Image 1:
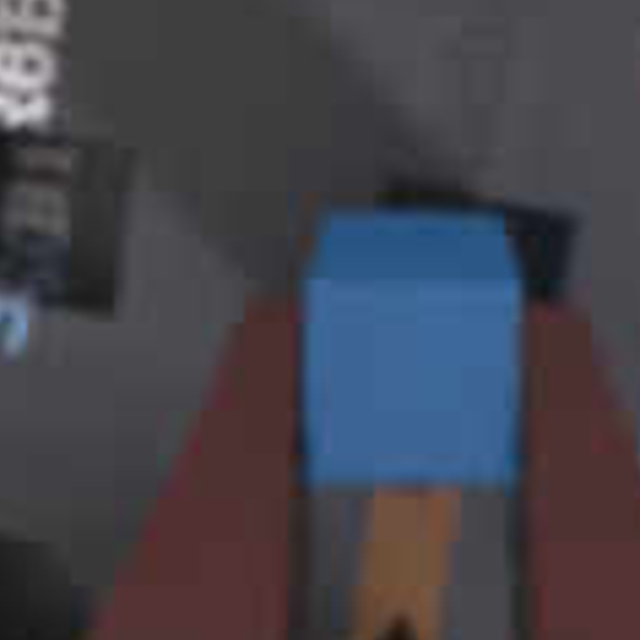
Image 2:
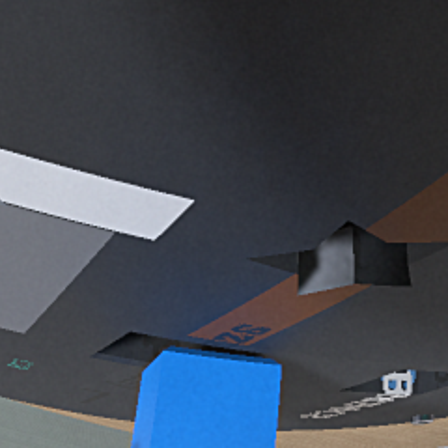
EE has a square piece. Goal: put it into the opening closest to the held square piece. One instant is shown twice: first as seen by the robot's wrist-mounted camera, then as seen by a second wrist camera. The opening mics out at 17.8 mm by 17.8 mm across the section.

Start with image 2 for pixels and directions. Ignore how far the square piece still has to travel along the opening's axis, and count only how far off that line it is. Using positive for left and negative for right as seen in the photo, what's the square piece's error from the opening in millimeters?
-4.7 mm
